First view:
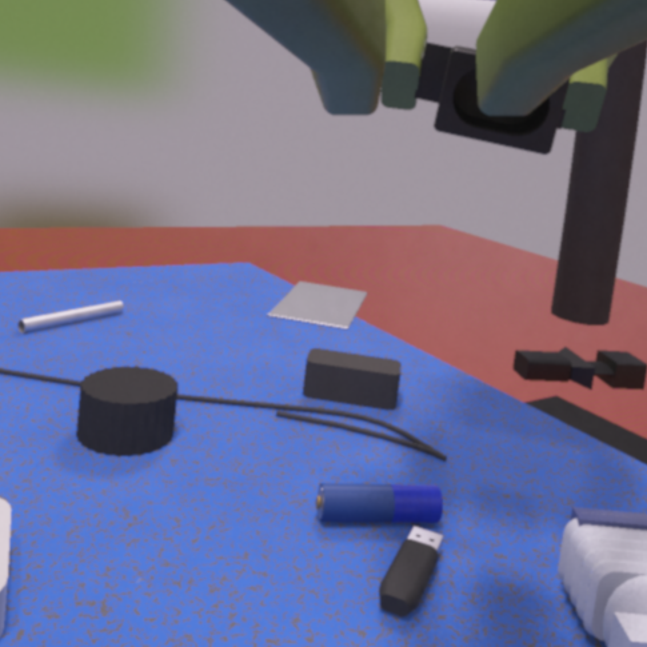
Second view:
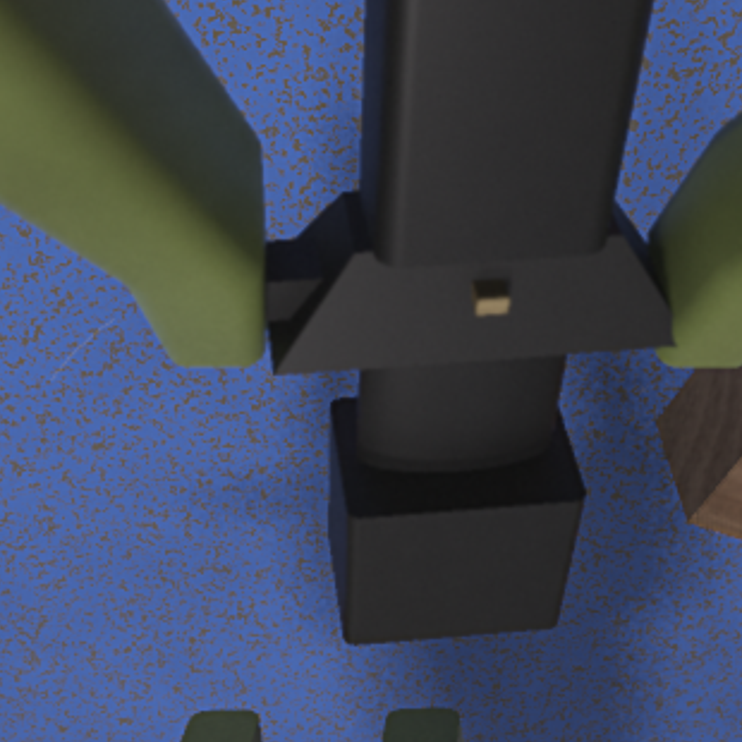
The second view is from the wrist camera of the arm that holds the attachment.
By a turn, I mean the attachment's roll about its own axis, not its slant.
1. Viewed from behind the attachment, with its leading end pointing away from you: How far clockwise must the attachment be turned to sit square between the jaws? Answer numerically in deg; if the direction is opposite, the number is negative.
5.4
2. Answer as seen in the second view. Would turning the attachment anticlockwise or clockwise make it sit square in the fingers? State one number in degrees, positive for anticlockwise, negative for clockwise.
-5.4
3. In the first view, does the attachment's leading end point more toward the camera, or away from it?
Toward
